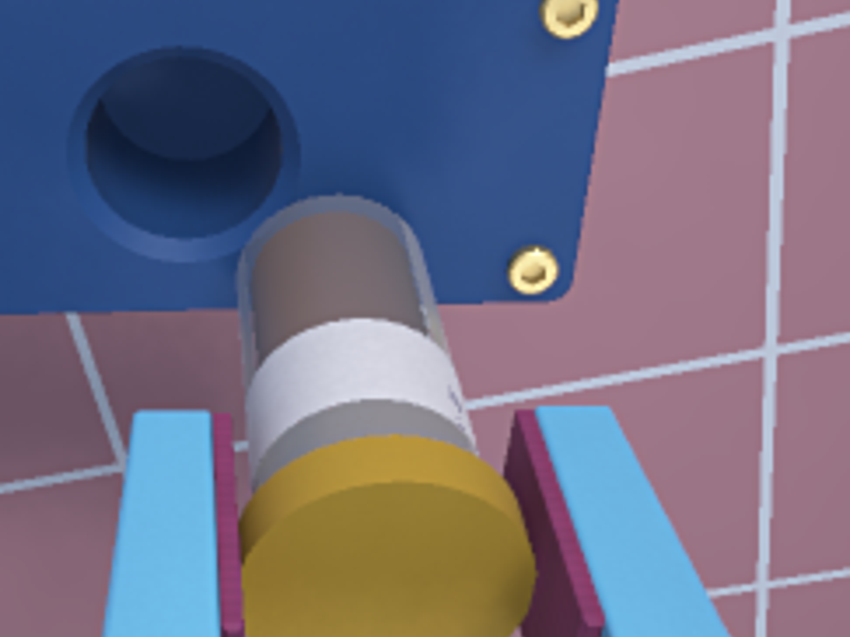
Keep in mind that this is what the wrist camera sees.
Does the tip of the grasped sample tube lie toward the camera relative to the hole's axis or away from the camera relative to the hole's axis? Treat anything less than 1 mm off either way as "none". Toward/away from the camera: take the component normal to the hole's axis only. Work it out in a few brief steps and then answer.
Tip at (329, 273), hole at (183, 160)
Gap along the axis ≈ 3.3 mm
Pushed straight in, it lands at (327, 259)
Its miss has a component of 107.3 px away from the camera
Scale that way ≈ 7.6 px/mm
Offset = 107.3 / 7.6 = 14.1 mm
So: Away
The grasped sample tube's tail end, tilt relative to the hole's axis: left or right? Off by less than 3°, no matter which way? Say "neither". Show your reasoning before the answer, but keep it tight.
Tip at (329, 273)
50 mm back along its center line: (381, 576)
If it were straight, that would be at (366, 566)
The difference has a component of 15.7 px right
At about 11.27 px/mm, that's 15.7 / 11.27 = 1.4 mm
Its tail end leans asin(1.4 / 50) = 2° that way, so its tip points left
So: neither
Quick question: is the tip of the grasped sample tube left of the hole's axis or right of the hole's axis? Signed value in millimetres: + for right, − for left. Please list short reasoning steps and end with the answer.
Tip at (329, 273), hole at (183, 160)
Gap along the axis ≈ 3.3 mm
Pushed straight in, it lands at (327, 259)
Its miss has a component of 138.9 px right
Scale that way ≈ 8.53 px/mm
Offset = 138.9 / 8.53 = 16.3 mm
So: 16.3
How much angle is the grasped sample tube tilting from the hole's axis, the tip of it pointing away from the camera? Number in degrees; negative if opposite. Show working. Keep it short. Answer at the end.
Tip at (329, 273)
50 mm back along its center line: (381, 576)
If it were straight, that would be at (366, 566)
The difference has a component of 10.2 px away from the camera
At about 8.1 px/mm, that's 10.2 / 8.1 = 1.3 mm
Its tail end leans asin(1.3 / 50) = 1° that way, so its tip points toward the camera
So: -1
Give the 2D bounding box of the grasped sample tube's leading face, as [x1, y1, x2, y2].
[245, 199, 413, 341]
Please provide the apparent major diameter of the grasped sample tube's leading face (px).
168
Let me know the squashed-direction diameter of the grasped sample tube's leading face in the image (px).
140
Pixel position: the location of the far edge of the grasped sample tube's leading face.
(329, 342)
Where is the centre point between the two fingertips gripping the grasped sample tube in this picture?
(366, 471)
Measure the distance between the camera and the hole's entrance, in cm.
15.5 cm
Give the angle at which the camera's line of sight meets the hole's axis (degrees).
26
